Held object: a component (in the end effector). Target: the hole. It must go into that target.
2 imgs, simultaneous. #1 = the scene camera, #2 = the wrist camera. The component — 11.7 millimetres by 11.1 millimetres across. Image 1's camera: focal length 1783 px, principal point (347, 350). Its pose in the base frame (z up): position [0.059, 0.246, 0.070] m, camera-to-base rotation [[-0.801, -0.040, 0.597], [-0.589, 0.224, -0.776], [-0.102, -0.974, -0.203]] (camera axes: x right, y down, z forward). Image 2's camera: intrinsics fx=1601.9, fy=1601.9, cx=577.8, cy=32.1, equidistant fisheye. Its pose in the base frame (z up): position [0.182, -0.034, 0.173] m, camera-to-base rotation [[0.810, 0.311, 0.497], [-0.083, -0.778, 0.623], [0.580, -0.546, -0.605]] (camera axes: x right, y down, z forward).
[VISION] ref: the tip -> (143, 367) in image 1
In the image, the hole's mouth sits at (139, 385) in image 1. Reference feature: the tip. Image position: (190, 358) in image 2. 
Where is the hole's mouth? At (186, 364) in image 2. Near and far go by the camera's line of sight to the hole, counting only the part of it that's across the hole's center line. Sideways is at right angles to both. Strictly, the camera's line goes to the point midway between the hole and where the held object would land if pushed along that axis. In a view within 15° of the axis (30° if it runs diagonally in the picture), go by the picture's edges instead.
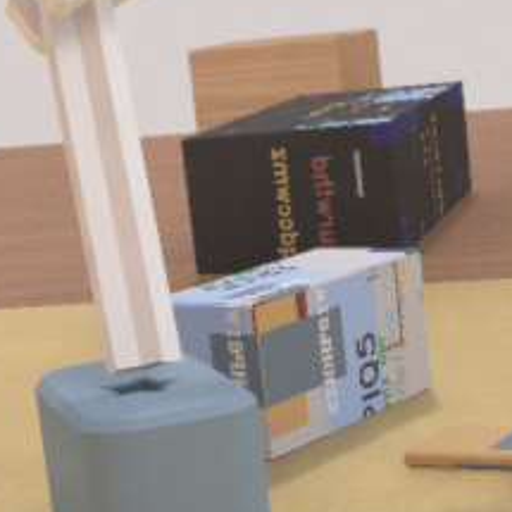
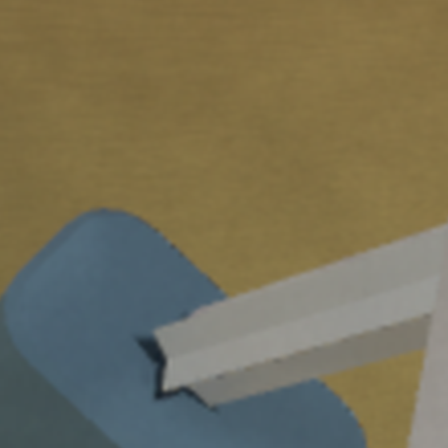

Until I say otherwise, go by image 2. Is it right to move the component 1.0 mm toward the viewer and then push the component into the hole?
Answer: Not yet. That move goes the wrong way. Tilt the component's rear end 17 degrees toward the top of the picture, pivoting on its tip. Move the component 1.0 mm away from the viewer. Then push it straight in.
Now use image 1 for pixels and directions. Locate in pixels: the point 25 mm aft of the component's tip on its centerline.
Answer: (113, 208)
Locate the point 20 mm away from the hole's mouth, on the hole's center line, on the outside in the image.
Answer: (123, 257)
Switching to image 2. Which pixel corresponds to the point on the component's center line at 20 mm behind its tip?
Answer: (299, 325)
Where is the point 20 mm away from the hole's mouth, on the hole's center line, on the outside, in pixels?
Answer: (258, 292)
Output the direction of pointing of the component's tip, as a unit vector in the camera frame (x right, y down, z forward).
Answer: [-0.76, 0.32, 0.56]
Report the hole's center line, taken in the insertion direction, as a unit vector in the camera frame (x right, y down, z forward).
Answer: [-0.58, 0.55, 0.60]
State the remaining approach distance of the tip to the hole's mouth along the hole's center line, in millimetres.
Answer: 2.8 mm
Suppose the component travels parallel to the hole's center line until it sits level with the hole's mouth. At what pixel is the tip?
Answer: (180, 368)
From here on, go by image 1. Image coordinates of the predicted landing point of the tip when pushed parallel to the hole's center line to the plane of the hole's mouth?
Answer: (146, 385)
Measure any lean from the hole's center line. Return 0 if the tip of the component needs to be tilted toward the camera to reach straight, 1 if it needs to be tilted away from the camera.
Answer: 1
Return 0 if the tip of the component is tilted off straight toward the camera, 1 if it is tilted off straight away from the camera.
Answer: 0
